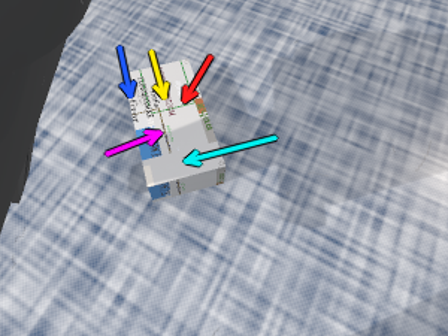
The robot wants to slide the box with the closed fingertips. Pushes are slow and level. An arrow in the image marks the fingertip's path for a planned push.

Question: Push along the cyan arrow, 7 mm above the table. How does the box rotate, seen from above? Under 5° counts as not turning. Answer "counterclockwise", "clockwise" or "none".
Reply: clockwise
